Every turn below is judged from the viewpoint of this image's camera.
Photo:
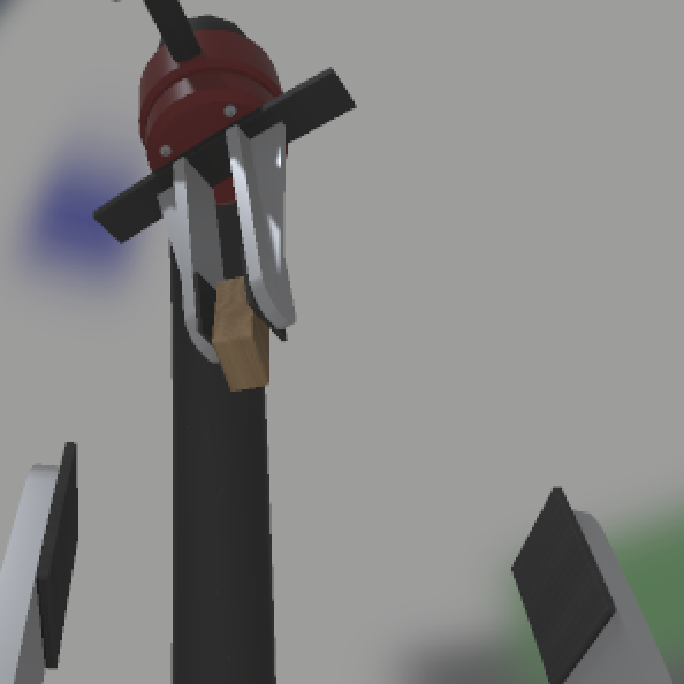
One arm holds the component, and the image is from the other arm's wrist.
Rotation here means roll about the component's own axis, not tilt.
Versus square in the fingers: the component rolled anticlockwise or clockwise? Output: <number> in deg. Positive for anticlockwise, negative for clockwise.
-18
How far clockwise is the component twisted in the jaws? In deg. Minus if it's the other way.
18
